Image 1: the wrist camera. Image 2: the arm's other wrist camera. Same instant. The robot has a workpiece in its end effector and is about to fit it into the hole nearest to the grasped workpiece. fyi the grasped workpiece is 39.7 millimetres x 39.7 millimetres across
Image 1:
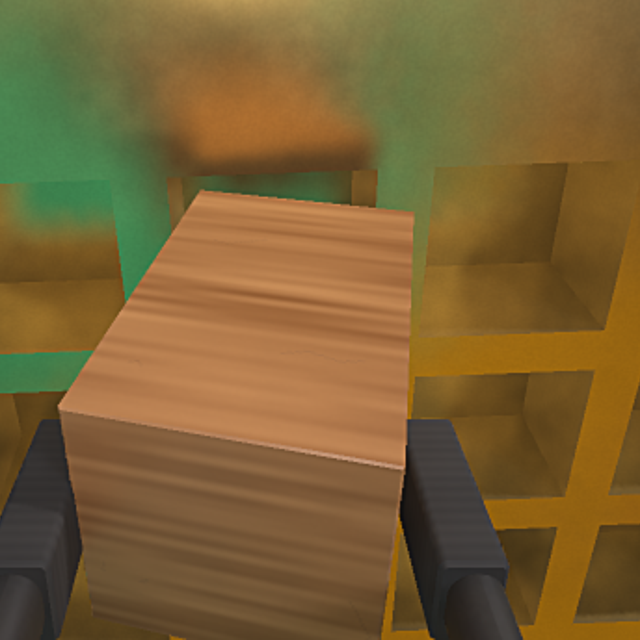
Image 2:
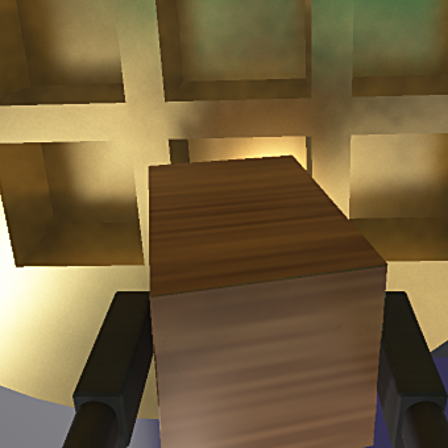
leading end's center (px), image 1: (300, 289)
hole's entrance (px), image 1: (273, 263)
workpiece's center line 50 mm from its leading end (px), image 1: (241, 495)
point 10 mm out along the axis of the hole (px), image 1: (276, 289)
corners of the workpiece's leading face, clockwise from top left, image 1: (200, 189), (413, 211), (393, 381), (206, 353)
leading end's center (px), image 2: (224, 225)
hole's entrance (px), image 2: (242, 203)
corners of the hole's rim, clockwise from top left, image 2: (168, 139), (311, 136), (312, 262), (179, 264)
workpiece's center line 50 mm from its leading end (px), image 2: (263, 344)
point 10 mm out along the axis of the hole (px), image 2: (240, 218)
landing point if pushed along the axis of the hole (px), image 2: (228, 207)
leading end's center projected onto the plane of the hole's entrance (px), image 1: (295, 258)
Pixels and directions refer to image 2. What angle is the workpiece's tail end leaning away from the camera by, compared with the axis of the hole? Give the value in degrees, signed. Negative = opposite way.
-3
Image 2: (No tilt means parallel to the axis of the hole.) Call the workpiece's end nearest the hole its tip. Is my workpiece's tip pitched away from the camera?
Yes.
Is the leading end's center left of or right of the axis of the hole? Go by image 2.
left
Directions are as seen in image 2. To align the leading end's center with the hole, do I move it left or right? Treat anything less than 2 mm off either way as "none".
right
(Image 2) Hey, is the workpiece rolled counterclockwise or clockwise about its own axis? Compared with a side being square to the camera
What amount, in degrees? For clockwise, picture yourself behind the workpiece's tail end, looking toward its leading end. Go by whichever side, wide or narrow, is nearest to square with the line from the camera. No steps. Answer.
clockwise, 15°
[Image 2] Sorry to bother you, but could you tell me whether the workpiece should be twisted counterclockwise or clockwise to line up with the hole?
Counterclockwise
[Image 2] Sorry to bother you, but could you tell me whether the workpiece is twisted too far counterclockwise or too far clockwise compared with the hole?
Clockwise
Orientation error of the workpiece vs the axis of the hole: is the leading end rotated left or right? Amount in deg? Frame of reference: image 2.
left, 14°
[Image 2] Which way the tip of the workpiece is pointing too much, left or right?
It points too much to the left.
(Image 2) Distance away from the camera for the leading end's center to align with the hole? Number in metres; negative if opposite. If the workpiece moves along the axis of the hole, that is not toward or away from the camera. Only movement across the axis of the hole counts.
-0.0021
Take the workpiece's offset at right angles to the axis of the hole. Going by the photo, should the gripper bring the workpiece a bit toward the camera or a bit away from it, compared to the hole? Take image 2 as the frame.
A bit toward the camera, 2.1 mm.
